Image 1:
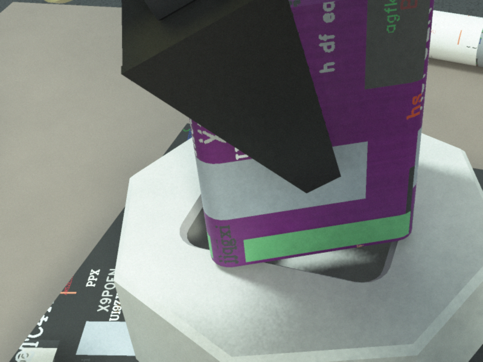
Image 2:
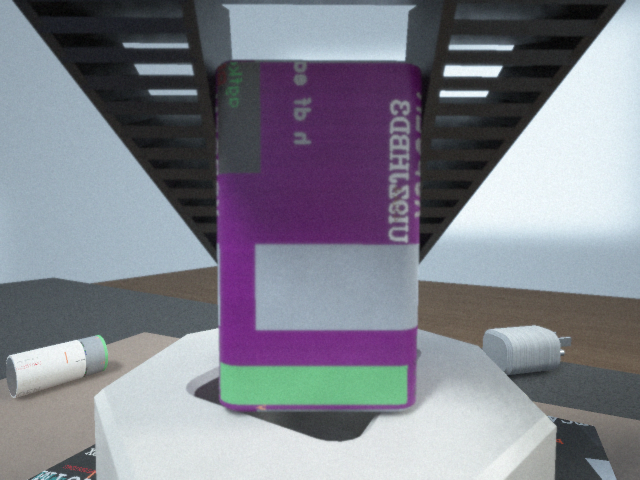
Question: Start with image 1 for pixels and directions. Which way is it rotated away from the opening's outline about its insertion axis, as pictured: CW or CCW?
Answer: CCW

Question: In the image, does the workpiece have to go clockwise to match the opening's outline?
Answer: Yes.

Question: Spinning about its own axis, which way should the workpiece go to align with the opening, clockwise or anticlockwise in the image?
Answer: It should go clockwise.
